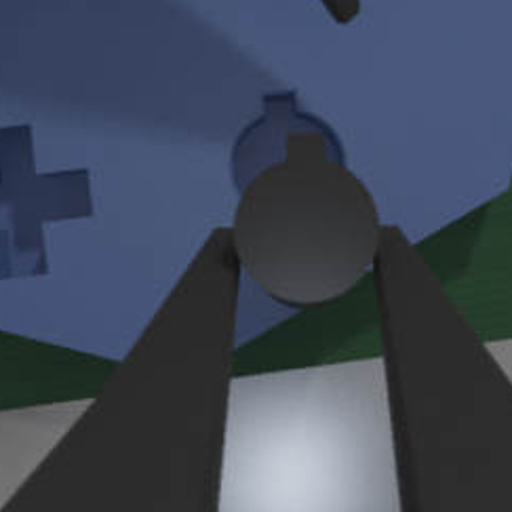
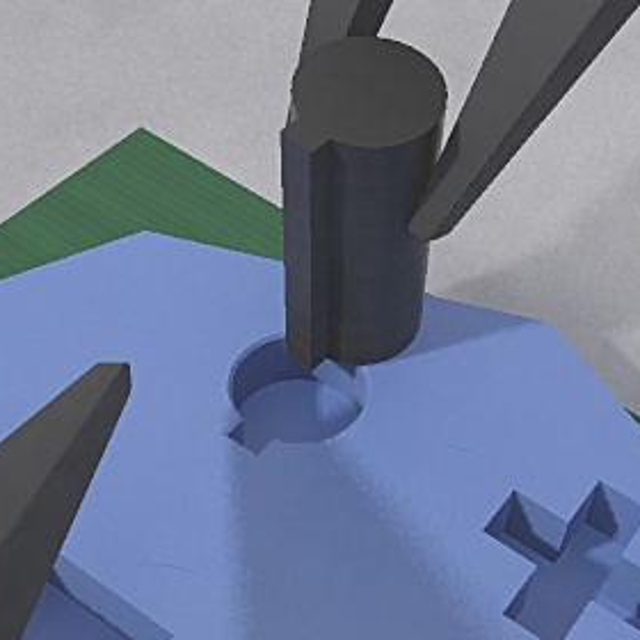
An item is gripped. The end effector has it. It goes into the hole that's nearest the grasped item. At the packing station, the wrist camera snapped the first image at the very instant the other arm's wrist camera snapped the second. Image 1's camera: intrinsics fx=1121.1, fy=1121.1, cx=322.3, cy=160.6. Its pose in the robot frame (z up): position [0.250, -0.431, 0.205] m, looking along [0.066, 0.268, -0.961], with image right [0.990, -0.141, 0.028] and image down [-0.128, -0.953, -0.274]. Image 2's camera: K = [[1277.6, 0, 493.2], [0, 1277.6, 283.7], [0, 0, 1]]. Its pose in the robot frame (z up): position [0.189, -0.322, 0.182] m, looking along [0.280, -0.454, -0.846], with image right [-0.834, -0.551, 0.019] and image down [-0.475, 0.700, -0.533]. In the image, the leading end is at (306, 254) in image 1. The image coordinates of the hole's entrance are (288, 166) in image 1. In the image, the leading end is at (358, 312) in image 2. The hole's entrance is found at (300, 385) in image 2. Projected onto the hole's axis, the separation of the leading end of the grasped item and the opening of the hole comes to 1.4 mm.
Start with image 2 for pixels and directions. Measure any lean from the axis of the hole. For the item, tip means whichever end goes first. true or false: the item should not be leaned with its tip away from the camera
true
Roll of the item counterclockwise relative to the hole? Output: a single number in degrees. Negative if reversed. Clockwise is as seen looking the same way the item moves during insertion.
-7
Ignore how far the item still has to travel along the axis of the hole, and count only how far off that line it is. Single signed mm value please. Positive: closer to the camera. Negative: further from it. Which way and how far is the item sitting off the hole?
-13.2
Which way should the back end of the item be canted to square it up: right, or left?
It should be canted right.
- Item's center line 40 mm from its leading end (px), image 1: (306, 233)
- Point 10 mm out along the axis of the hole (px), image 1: (289, 162)
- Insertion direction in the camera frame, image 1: [-0.06, 0.06, 1.00]
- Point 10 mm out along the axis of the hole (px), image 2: (302, 340)
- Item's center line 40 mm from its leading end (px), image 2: (368, 126)
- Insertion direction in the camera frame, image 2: [-0.14, 0.67, 0.73]
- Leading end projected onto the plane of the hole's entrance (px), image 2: (358, 318)
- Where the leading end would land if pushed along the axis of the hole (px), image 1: (306, 254)
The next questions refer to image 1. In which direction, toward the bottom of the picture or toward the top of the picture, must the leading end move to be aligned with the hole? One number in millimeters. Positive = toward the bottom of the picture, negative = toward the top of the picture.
-15.0
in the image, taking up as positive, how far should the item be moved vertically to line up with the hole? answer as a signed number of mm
+15.0 mm
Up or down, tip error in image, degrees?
Down 5°
